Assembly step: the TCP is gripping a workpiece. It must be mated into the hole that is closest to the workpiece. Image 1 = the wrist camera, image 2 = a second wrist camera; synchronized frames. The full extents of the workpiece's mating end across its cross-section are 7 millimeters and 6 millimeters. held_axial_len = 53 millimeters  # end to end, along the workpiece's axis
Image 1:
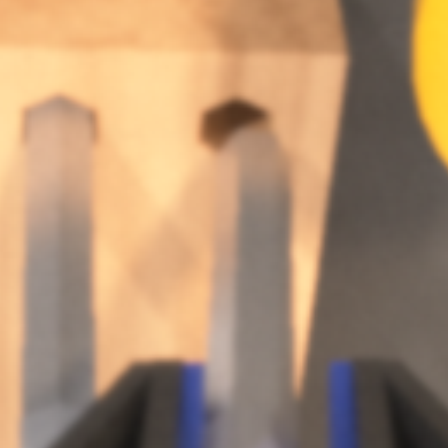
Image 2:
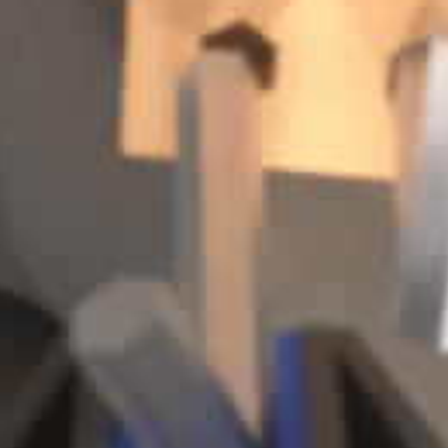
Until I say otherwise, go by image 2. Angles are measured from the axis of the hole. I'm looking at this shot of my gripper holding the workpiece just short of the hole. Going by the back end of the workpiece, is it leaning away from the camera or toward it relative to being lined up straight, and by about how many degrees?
Away from the camera, 13°
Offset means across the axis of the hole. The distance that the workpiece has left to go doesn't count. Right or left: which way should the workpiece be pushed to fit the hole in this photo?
It should be pushed to the right.
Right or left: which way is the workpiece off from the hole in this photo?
It's off to the left.
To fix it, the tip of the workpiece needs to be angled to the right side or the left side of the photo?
It needs to be angled to the right side.
